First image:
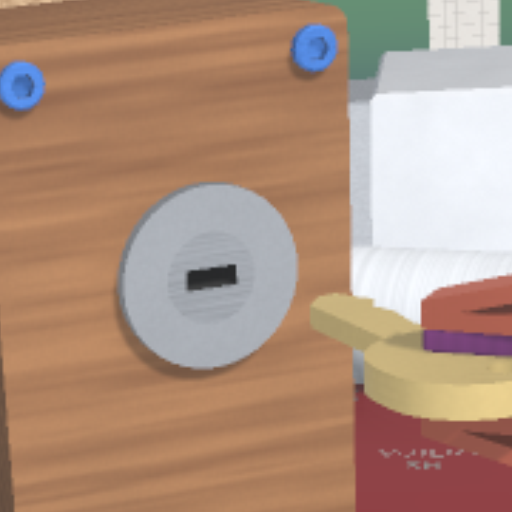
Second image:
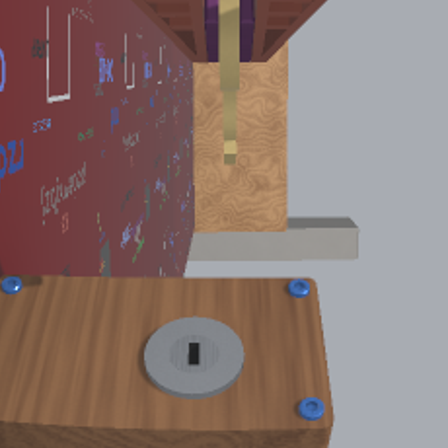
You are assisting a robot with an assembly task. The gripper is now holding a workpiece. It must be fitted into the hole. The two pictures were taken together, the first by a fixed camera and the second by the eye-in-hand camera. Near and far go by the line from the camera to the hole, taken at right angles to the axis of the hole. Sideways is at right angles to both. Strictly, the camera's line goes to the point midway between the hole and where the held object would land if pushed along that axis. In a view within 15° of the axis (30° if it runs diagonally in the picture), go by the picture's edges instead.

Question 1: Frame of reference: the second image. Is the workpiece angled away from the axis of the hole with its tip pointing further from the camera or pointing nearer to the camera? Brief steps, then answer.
Tip at [229, 161]
30 mm back along its center line: [229, 40]
If it were straight, that would be at [229, 36]
The difference has a component of 4.0 px nearer to the camera
At about 2.14 px/mm, that's 4.0 / 2.14 = 1.9 mm
Its rear end leans asin(1.9 / 30) = 4° that way, so its tip points further from the camera
=> further
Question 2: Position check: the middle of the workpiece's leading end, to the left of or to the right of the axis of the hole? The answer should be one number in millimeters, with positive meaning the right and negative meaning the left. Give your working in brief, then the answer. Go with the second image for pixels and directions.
Tip at [229, 161], hole at [194, 353]
Gap along the axis ≈ 57.3 mm
Pushed straight in, it lands at [230, 332]
Its miss has a component of 37.3 px to the right
Scale that way ≈ 3.7 px/mm
Offset = 37.3 / 3.7 = 10.1 mm
=> 10.1
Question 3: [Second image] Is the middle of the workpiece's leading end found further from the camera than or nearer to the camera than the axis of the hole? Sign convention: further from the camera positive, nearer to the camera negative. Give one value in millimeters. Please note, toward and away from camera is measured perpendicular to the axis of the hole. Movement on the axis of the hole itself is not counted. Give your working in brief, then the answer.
The second image: tip at [229, 161], hole at [194, 353]
The first image: tip at [327, 306], hole at [211, 277]
Let g be the gap along the axis, d the offset away from the second image's camera, and s the offset to the right in the second image
s ≈ 10.1 mm
In the second image it looks 41.2 mm out along the axis: 0.63 g + 0.78 d - 0.03 s = 41.2
In the first image it looks 13.3 mm out along the axis: 0.42 g - 0.72 d - 0.55 s = 13.3
Solving: g = 57.1 mm, d = 7.1 mm
=> 7.1
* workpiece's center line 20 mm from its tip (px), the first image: [414, 344]
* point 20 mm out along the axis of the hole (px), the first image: [265, 308]
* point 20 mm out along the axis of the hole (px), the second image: [190, 303]
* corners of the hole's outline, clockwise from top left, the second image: [189, 342], [200, 342], [199, 365], [187, 364]
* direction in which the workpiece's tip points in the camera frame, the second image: [0.00, 0.79, 0.62]
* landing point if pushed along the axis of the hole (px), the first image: [158, 217]
